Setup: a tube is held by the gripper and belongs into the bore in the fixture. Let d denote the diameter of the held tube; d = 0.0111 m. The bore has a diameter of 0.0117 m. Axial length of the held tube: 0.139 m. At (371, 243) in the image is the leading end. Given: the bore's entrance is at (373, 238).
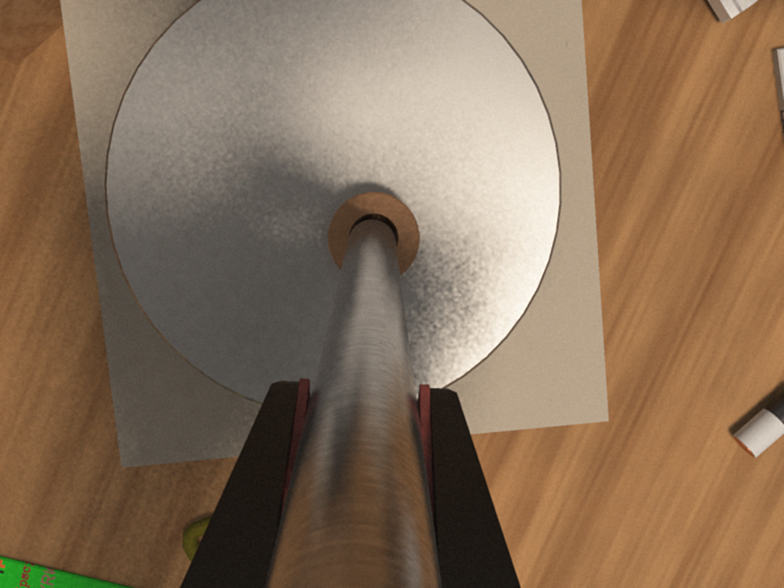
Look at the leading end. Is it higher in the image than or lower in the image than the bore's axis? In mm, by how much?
1 mm lower

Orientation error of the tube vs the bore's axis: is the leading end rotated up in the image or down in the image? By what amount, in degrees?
8° up

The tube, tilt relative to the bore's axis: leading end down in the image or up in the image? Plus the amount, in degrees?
8° up
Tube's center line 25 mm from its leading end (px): (370, 264)
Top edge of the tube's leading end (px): (371, 219)
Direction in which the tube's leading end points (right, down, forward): [-0.02, -0.24, 0.97]
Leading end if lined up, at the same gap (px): (373, 238)
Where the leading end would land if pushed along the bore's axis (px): (372, 243)
